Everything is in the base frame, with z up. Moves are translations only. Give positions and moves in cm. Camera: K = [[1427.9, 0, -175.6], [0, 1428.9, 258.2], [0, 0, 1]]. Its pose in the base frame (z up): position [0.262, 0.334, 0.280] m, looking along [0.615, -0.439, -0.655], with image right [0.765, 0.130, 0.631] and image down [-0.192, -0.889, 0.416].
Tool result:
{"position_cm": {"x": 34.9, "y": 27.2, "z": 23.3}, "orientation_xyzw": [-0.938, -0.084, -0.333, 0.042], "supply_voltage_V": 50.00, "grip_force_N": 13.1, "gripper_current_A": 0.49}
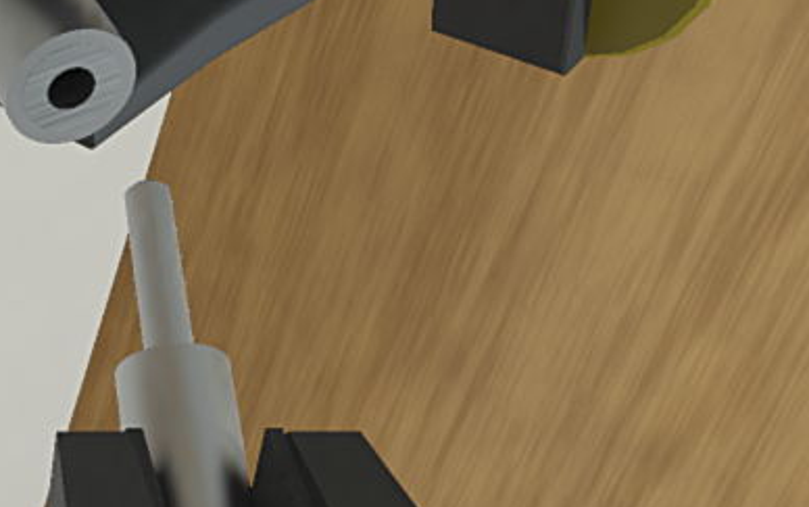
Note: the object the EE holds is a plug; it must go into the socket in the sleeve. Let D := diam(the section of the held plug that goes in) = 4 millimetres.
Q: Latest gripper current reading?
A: 0.49 A

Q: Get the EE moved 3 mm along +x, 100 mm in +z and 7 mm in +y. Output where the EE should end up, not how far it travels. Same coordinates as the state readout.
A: {"x": 35.2, "y": 27.9, "z": 33.3}

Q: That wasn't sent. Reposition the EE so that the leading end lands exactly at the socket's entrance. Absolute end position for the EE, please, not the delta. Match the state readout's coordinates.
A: {"x": 35.0, "y": 27.7, "z": 22.2}
